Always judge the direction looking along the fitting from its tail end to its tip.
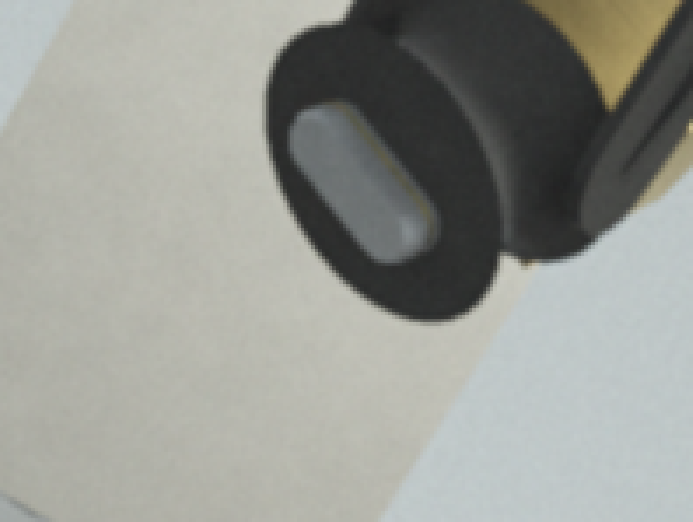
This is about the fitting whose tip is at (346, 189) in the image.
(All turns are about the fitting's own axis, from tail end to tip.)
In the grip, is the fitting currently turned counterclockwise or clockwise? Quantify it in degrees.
counterclockwise, 23°
